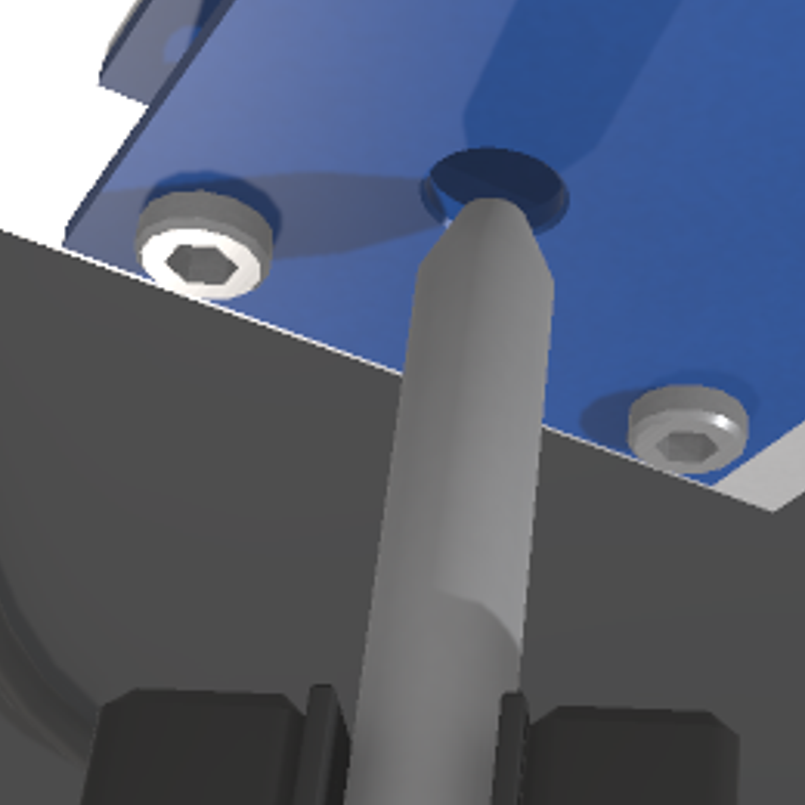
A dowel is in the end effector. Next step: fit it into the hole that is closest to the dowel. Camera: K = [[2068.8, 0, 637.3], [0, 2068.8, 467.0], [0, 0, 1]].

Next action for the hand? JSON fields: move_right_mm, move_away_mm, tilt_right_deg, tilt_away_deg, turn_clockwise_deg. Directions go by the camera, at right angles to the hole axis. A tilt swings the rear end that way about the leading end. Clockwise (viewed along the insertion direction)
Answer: {"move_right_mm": 0.0, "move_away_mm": 0.0, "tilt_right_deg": 1, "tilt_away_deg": 2, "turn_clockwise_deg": 0}
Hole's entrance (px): (494, 196)
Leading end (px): (492, 219)
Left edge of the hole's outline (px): (425, 189)
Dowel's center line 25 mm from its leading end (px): (438, 692)
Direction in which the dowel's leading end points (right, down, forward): [0.05, -0.84, 0.54]
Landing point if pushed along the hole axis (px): (494, 196)
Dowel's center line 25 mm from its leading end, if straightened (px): (451, 701)
